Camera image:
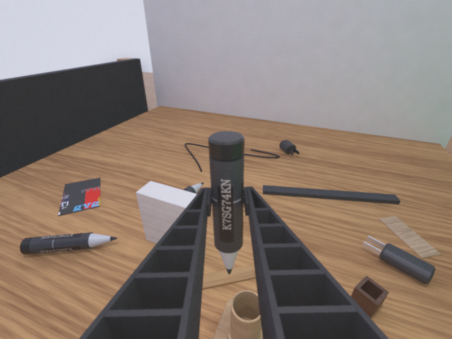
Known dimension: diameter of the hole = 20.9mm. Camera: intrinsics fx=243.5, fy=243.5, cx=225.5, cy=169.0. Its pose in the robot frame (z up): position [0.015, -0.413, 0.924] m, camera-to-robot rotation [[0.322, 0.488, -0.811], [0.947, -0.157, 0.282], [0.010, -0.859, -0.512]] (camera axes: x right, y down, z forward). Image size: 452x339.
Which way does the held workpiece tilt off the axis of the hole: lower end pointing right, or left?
right
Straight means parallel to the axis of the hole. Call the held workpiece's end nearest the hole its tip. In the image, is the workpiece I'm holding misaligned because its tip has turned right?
Yes
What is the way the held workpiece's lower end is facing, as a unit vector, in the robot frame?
[0.06, 0.01, -1.00]
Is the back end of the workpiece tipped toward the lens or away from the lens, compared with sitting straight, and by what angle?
Away from the lens, 3°
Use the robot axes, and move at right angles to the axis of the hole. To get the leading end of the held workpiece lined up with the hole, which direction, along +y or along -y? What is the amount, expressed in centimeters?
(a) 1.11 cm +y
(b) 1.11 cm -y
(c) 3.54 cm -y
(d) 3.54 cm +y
a
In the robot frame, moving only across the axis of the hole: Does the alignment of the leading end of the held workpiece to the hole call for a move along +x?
yes
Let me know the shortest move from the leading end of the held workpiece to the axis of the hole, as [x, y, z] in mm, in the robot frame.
[8.9, 11.1, 0.0]
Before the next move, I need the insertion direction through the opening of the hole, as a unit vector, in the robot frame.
[0.00, 0.00, -1.00]
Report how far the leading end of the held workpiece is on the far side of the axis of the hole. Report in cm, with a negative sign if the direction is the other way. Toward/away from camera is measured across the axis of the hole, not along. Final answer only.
+0.35
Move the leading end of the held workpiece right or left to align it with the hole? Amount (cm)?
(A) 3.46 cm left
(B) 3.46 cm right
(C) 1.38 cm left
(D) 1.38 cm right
D
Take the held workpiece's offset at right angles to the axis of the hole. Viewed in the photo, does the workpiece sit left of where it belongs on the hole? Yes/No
Yes
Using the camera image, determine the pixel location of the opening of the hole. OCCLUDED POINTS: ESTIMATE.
(247, 305)
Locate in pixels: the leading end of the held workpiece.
(229, 273)
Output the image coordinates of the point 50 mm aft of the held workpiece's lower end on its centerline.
(227, 213)
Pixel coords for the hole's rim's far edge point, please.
(247, 291)
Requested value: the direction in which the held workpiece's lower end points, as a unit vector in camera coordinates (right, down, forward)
[0.02, 0.89, 0.46]
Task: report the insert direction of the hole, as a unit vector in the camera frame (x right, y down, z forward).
[-0.01, 0.86, 0.51]
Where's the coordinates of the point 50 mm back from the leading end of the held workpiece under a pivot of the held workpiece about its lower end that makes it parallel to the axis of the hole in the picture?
(230, 216)
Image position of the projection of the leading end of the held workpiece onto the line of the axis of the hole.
(249, 279)
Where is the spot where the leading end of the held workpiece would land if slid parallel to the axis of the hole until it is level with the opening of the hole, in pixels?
(228, 298)
